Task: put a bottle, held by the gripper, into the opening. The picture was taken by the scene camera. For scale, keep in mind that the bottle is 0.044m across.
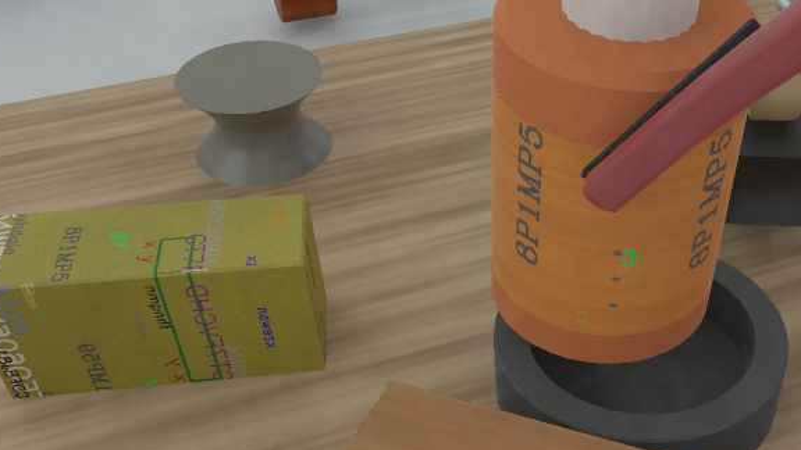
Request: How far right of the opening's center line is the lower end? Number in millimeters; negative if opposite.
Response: -9.1
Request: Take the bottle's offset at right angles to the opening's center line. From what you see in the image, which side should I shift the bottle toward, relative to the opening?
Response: The right
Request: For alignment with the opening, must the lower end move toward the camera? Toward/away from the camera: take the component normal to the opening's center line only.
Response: Yes
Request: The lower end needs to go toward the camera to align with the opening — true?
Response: Yes
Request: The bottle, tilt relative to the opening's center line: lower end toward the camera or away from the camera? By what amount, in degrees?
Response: Away, 1 degree
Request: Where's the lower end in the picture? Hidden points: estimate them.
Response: [599, 293]
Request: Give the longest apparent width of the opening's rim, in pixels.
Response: 229 px
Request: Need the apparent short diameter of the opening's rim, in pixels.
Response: 155 px
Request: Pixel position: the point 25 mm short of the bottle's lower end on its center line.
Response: [609, 193]
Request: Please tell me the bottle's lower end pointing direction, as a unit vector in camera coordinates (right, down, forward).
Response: [-0.06, 0.70, 0.71]
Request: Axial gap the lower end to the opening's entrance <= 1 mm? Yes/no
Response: No
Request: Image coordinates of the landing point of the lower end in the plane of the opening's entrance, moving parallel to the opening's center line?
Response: [598, 311]
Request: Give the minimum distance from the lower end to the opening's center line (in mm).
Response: 10.2 mm
